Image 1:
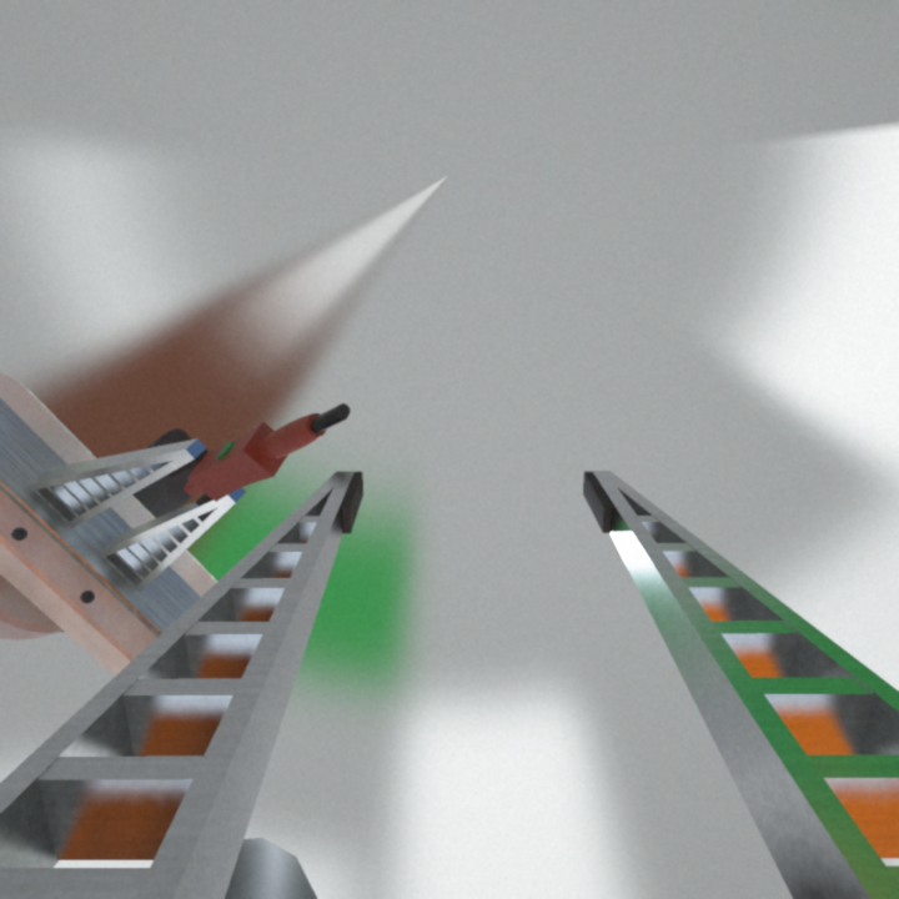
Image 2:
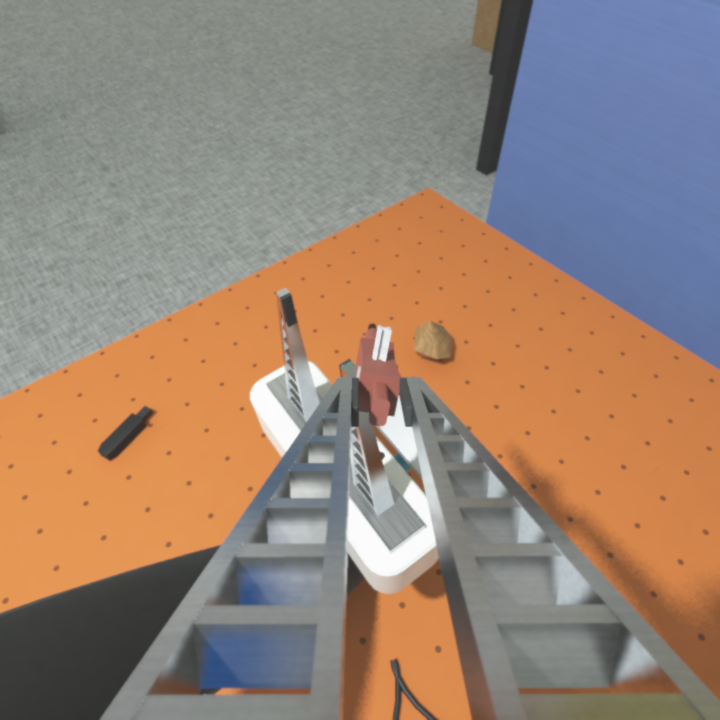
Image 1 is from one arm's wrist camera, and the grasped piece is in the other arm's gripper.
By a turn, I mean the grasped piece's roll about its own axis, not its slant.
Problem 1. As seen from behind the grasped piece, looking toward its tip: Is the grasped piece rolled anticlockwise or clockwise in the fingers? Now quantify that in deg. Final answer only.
10° clockwise
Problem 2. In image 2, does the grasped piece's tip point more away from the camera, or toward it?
away
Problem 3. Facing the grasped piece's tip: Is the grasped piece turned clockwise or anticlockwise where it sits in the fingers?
anticlockwise
